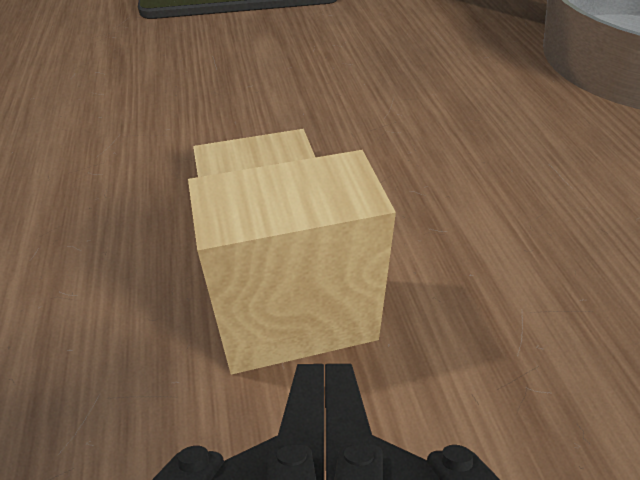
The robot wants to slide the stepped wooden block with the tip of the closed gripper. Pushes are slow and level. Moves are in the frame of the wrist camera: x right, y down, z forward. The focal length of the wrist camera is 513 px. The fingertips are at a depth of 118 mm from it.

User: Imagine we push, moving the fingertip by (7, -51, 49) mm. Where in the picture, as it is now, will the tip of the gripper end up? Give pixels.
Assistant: (344, 186)

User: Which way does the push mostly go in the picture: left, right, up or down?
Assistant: up

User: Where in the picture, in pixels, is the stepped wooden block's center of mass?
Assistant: (280, 238)

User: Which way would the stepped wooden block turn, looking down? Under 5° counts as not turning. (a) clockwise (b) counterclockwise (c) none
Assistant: b

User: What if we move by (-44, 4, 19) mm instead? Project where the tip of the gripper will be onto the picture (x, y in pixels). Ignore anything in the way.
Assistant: (158, 381)

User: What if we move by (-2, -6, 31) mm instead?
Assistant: (317, 336)

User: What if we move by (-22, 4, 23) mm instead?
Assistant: (242, 379)
